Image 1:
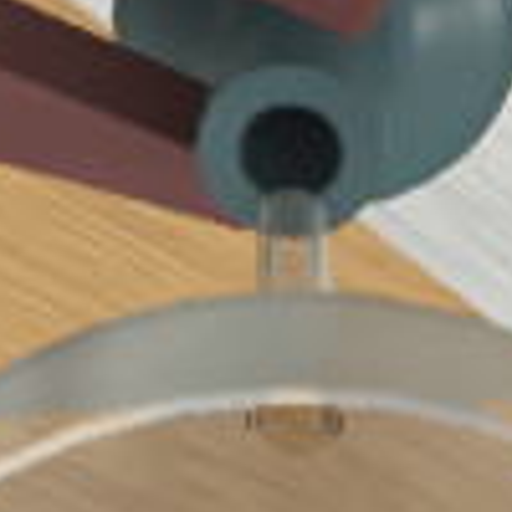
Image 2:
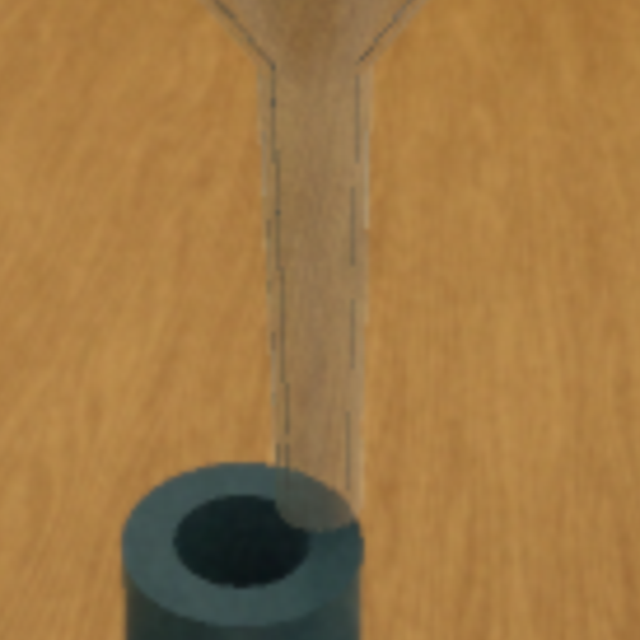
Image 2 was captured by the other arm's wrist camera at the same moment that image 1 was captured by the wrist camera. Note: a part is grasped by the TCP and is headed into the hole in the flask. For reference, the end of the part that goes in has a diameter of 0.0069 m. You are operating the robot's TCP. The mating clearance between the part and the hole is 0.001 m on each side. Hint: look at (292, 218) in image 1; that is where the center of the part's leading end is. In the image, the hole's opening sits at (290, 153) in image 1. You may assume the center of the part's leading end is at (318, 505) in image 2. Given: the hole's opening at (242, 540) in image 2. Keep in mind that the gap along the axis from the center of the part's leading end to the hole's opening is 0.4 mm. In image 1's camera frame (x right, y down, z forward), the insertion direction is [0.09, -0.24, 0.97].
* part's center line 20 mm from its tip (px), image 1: (293, 340)
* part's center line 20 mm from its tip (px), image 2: (316, 231)
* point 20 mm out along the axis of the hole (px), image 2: (239, 277)
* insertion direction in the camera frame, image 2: [0.01, 0.90, 0.44]
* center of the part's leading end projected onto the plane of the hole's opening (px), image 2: (318, 510)
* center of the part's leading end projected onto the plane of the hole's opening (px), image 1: (292, 216)

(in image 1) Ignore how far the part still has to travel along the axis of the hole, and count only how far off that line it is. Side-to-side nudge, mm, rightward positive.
-1 mm

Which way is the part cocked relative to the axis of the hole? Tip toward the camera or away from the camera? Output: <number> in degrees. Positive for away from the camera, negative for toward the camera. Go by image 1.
-1

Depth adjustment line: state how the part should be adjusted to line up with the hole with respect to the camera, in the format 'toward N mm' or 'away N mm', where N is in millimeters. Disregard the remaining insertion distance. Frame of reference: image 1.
toward 6 mm

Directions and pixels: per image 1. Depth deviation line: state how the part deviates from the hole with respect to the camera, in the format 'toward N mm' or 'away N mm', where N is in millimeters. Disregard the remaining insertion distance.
away 6 mm

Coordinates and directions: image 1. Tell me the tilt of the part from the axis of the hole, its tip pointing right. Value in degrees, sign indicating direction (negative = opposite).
-5

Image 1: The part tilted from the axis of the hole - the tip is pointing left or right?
left

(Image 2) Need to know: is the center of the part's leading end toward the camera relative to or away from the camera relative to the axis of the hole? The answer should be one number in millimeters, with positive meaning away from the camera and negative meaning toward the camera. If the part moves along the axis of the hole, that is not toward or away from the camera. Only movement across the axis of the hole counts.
3
